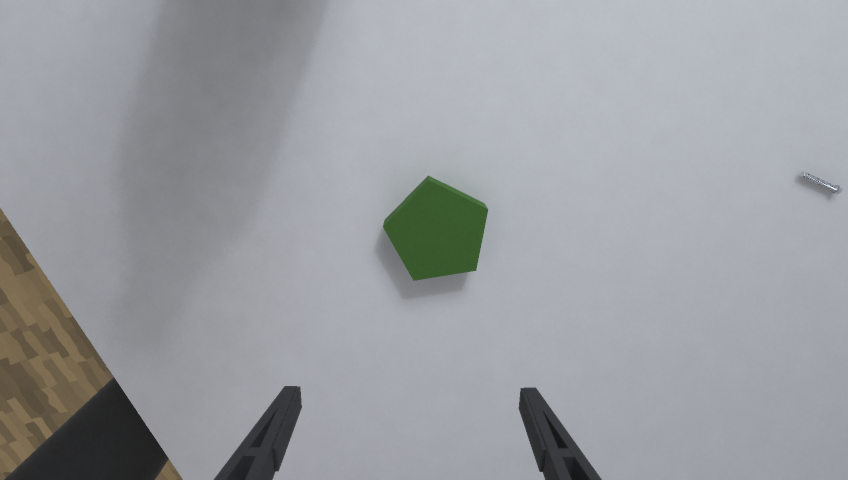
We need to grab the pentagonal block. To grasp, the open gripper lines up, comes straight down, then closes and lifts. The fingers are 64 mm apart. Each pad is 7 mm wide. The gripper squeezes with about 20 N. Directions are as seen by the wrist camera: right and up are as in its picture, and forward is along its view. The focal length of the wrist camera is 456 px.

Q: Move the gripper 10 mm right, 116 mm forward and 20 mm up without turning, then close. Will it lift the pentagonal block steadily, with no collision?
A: No.

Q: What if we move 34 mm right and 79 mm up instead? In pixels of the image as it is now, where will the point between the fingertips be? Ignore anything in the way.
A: (527, 129)

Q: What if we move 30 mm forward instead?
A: (413, 369)

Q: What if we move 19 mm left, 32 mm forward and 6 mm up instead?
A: (362, 351)

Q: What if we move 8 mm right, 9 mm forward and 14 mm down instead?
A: (435, 431)
